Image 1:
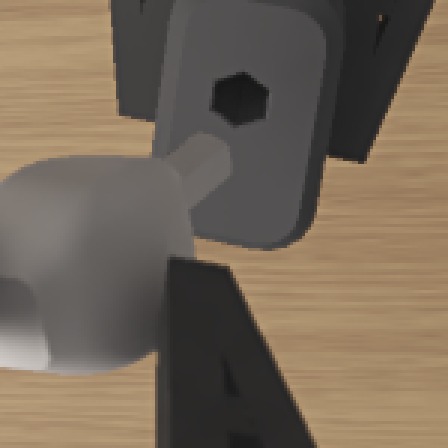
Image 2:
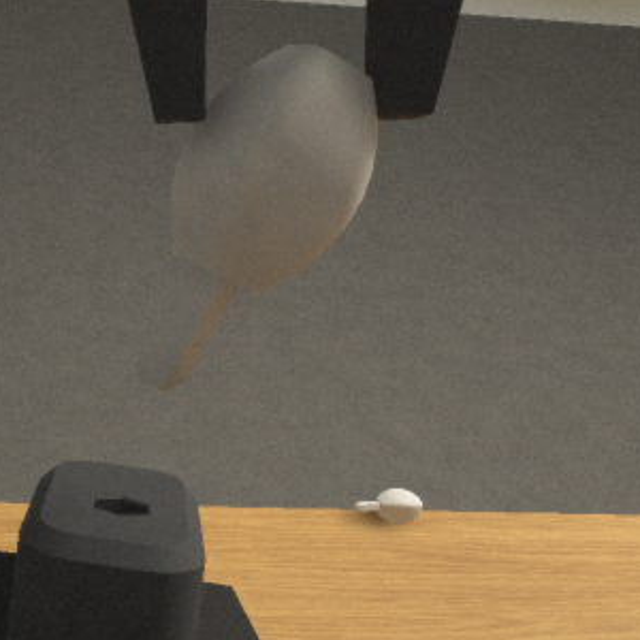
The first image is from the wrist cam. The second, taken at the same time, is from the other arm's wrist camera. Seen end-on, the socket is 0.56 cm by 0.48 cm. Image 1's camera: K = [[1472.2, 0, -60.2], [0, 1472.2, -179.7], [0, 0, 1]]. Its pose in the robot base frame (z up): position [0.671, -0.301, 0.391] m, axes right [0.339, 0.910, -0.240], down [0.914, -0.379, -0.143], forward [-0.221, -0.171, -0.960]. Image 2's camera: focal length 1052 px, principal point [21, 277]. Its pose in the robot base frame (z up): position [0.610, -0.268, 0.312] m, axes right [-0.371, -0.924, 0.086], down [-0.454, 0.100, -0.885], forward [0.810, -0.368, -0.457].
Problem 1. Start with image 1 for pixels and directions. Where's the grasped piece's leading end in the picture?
[215, 152]
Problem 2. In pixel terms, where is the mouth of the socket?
[240, 100]
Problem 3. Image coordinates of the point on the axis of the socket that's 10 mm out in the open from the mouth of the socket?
[232, 149]
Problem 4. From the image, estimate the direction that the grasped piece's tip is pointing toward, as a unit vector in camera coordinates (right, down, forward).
[0.60, -0.19, 0.78]
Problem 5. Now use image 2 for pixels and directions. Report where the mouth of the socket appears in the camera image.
[121, 505]
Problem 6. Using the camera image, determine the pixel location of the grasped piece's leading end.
[151, 383]
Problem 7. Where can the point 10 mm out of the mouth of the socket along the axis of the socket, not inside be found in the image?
[134, 395]
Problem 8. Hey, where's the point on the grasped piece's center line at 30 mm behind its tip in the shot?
[320, 79]
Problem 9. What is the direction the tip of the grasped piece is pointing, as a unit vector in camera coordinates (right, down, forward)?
[-0.47, 0.88, 0.10]
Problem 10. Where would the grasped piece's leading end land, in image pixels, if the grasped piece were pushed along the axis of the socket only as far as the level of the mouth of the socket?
[136, 507]
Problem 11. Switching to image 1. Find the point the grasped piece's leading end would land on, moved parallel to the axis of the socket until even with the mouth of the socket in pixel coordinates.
[225, 97]
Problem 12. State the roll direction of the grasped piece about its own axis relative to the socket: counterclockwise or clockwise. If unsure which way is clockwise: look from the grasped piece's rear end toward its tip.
Counterclockwise
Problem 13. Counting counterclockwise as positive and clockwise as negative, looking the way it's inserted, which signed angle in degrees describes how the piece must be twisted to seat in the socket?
-22°
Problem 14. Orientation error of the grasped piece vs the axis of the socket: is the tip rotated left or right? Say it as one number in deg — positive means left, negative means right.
-22
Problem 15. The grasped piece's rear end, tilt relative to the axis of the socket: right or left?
Left
